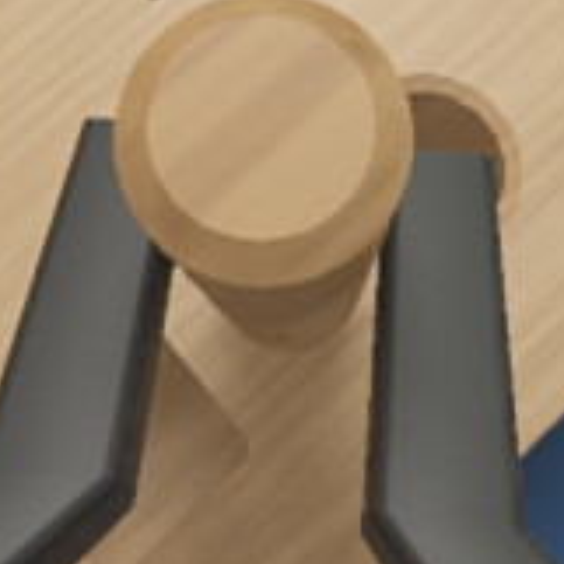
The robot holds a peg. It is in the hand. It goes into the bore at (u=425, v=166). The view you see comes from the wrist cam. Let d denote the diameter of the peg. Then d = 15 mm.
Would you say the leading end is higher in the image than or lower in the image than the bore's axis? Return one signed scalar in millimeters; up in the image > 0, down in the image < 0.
-12.2

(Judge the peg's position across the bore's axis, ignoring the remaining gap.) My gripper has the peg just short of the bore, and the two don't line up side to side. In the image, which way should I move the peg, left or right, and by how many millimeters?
Right, 14.9 mm

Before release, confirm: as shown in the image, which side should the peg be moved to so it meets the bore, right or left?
Right

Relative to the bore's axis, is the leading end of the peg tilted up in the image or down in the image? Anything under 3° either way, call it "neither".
neither
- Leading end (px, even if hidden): (288, 277)
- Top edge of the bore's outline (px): (421, 88)
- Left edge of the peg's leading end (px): (235, 277)
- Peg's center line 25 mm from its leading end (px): (282, 244)
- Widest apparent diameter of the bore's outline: 165 px
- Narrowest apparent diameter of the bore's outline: 157 px
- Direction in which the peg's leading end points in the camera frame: [0.05, 0.33, 0.94]
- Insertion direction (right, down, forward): [0.05, 0.33, 0.94]

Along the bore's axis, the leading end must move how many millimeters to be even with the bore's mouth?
Unclear when looking along the axis: about 0 to 8 mm. A look from the side would settle it.
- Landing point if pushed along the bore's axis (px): (289, 281)
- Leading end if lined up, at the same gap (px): (428, 158)
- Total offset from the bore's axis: 19.3 mm
